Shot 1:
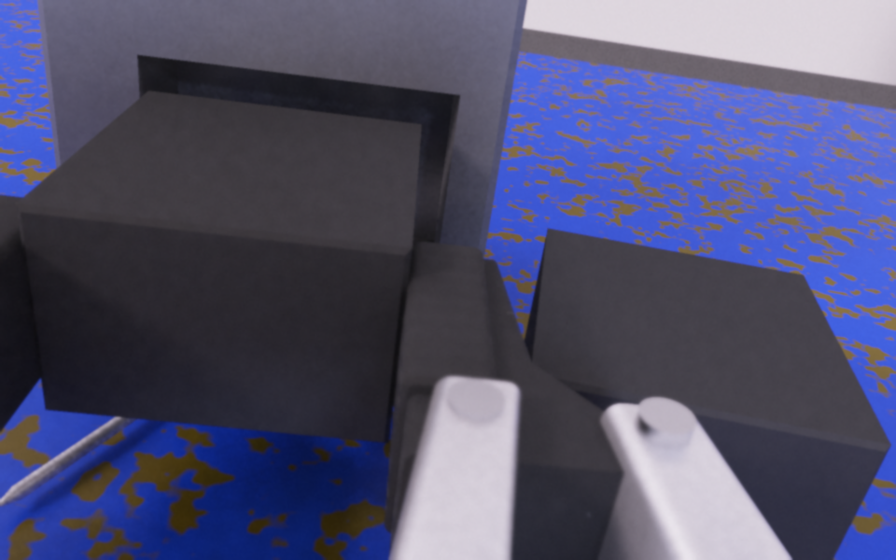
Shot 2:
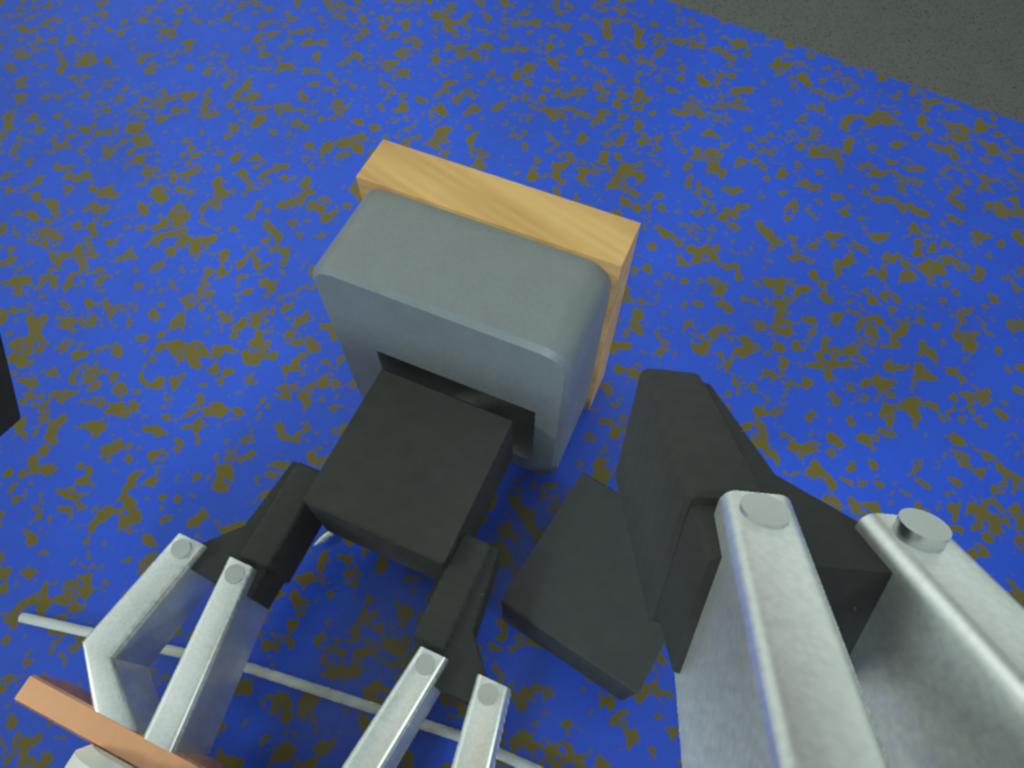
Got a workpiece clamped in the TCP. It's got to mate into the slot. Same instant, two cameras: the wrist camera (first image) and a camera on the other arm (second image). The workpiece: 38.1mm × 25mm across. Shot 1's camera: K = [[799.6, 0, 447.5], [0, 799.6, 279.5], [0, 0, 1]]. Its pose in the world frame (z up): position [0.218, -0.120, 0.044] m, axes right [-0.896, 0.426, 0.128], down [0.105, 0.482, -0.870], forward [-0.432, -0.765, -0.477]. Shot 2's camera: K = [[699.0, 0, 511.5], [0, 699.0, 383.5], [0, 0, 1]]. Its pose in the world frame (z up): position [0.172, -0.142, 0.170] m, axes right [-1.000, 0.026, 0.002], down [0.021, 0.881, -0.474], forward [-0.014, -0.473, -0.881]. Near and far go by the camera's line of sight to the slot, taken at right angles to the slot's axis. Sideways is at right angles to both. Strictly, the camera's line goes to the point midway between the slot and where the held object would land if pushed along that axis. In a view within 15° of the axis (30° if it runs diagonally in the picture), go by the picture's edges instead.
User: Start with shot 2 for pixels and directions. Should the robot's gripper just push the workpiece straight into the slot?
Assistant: Yes. It's lined up and straight, so push it straight in.
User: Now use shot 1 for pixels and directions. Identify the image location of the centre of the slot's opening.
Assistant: [296, 181]
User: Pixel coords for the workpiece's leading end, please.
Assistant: [284, 188]
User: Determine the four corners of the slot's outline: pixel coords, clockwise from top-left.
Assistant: [137, 54], [460, 95], [433, 289], [148, 259]
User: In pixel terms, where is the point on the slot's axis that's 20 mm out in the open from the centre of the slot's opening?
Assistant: [272, 239]
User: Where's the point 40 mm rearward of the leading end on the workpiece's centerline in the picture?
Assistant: [217, 334]
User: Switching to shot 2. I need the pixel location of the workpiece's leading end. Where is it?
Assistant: [450, 413]
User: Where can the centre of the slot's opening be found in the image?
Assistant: [458, 408]
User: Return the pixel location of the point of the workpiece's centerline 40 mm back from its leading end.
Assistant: [380, 544]
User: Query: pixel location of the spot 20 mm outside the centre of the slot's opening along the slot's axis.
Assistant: [425, 470]
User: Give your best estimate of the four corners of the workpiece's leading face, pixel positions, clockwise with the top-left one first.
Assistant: [384, 369], [511, 419], [511, 455], [397, 408]
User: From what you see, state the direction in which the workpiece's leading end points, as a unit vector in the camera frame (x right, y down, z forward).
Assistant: [0.40, -0.81, 0.43]
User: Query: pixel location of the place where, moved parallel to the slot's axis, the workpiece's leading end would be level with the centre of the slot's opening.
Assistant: [453, 407]
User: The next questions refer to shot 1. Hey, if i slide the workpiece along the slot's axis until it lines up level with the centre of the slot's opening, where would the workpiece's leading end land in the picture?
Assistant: [287, 183]
